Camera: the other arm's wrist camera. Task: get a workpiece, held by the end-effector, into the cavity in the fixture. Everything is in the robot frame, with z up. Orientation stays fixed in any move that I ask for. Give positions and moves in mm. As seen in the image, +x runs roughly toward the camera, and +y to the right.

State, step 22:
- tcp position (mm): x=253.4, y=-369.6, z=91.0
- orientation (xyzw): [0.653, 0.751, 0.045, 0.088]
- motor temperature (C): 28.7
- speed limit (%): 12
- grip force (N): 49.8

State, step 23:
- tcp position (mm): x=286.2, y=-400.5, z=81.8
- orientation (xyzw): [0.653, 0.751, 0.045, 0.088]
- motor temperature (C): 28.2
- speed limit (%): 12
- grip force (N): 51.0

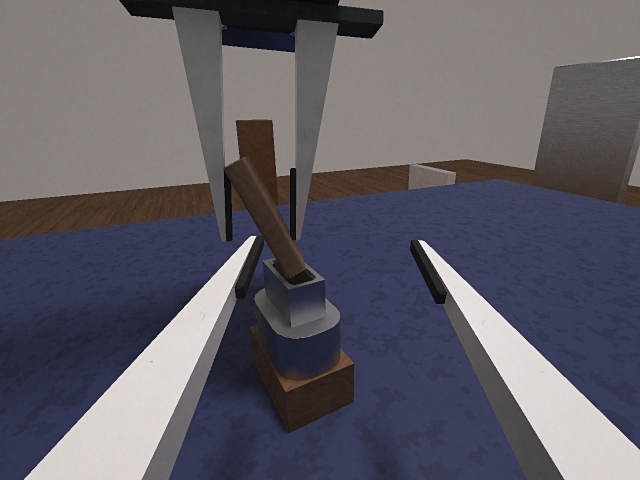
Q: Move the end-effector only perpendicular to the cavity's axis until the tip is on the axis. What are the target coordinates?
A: x=285.9, y=-402.1, z=81.8

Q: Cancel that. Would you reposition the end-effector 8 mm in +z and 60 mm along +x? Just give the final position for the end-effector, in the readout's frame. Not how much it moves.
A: x=346.2, y=-400.5, z=89.8
